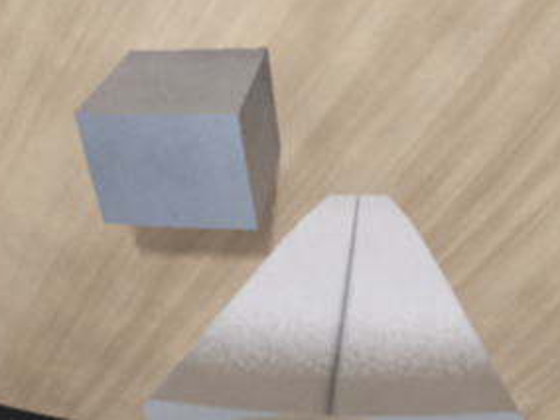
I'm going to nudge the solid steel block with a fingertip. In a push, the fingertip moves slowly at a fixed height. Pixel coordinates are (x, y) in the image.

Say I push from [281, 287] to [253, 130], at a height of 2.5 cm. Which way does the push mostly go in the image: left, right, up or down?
up

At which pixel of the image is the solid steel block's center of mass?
[186, 134]

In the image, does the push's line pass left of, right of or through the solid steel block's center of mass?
Right of it

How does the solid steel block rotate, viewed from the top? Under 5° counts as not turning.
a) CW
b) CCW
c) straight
b
